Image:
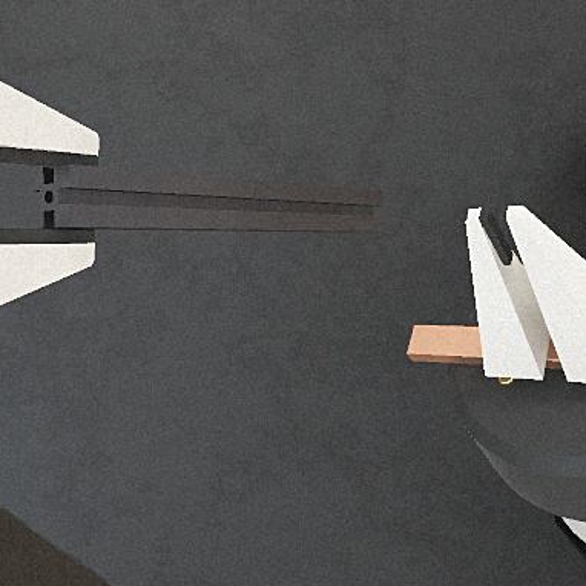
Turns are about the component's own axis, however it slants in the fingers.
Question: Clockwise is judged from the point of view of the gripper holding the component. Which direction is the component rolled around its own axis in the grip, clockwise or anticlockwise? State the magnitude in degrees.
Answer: Anticlockwise, 5°

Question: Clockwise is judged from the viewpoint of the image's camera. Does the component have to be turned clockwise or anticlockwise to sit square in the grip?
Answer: Clockwise
